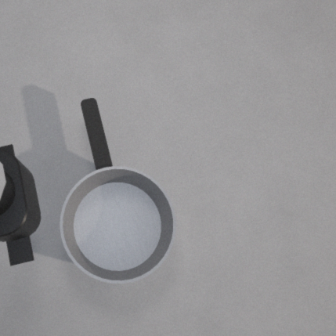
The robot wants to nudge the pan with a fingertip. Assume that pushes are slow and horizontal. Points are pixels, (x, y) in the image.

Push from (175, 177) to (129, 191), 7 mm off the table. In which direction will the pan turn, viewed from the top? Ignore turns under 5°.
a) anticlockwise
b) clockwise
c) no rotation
a
